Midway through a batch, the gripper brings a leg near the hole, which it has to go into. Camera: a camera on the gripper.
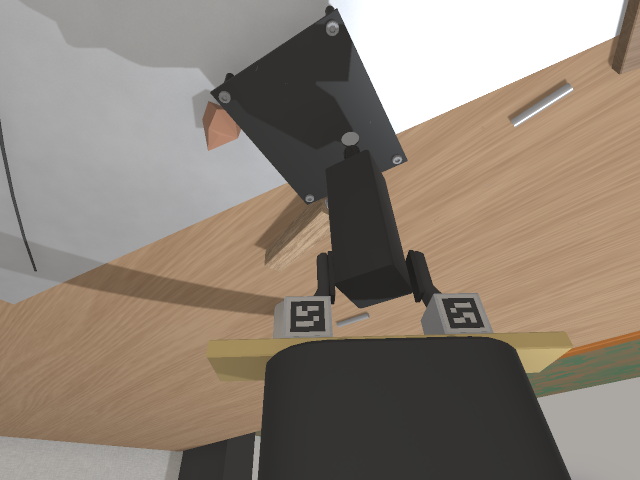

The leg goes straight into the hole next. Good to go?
Yes. It's lined up and straight, so slide it straight in.
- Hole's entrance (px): (350, 139)
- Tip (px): (351, 151)
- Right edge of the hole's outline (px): (359, 138)
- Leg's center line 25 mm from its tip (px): (356, 179)
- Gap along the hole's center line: 11 mm
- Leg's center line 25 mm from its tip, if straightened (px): (355, 179)
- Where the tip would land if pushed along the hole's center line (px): (350, 140)
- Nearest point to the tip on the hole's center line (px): (352, 151)
